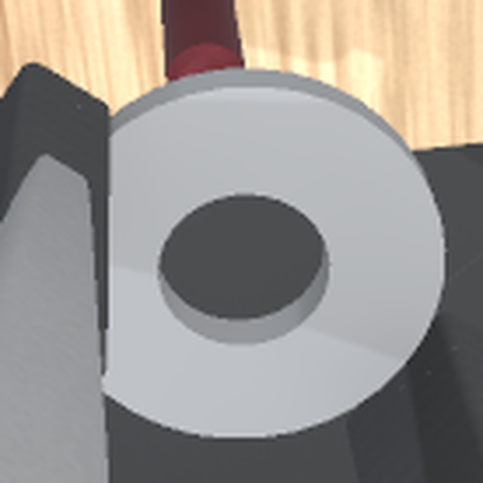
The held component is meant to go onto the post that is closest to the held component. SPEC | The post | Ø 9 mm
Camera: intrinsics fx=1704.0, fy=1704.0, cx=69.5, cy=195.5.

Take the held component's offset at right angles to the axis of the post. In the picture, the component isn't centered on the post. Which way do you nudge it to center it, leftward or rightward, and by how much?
Leftward, 1 mm
